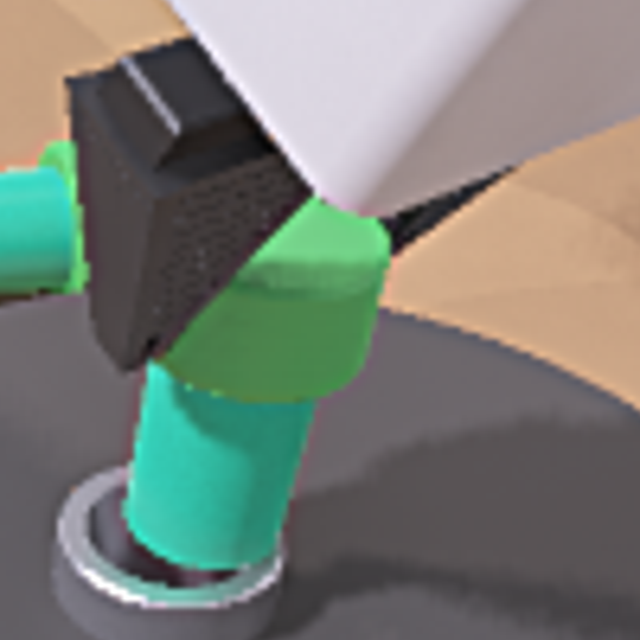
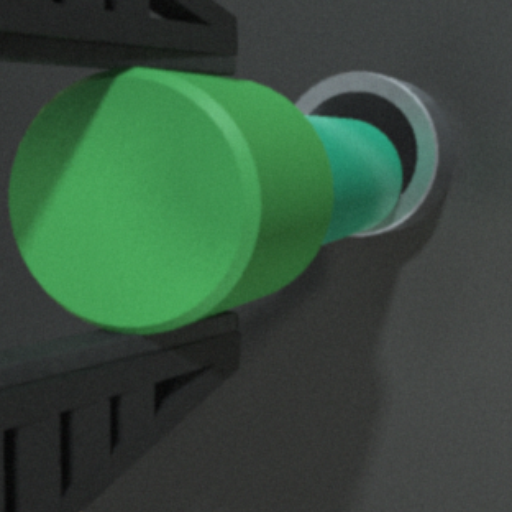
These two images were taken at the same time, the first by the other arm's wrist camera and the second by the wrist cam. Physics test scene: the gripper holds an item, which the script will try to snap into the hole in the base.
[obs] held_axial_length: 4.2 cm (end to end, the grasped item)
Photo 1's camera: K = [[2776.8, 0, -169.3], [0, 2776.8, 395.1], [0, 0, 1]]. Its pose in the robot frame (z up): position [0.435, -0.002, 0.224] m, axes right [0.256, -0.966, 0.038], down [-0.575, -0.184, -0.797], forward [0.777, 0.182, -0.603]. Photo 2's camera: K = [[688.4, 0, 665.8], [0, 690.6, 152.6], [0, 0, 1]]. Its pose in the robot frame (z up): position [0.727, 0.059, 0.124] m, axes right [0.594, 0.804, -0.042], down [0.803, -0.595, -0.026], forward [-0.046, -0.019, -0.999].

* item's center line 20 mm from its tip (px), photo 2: [266, 185]
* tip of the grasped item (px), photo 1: [201, 519]
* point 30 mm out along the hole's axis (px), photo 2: [233, 147]
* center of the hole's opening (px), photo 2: [356, 153]
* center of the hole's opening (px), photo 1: [172, 531]

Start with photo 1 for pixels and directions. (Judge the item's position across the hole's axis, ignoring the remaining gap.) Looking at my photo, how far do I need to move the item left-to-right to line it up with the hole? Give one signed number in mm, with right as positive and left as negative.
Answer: -3 mm

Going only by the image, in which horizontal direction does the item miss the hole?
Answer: Rightward
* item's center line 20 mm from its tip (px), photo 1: [232, 384]
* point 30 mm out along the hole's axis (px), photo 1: [202, 326]
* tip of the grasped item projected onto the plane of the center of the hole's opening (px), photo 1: [200, 524]

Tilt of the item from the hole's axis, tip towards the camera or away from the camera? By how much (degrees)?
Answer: 1° towards
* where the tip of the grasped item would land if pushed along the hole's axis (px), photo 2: [349, 176]

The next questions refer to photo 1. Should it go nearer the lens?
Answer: Yes

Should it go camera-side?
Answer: Yes.
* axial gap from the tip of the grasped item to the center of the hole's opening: 1 mm
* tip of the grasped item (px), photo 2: [346, 176]

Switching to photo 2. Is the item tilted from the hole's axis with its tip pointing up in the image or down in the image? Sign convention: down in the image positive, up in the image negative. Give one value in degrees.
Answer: -3

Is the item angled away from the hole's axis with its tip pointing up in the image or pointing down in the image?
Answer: up

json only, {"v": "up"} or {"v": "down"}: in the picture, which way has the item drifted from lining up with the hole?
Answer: {"v": "down"}
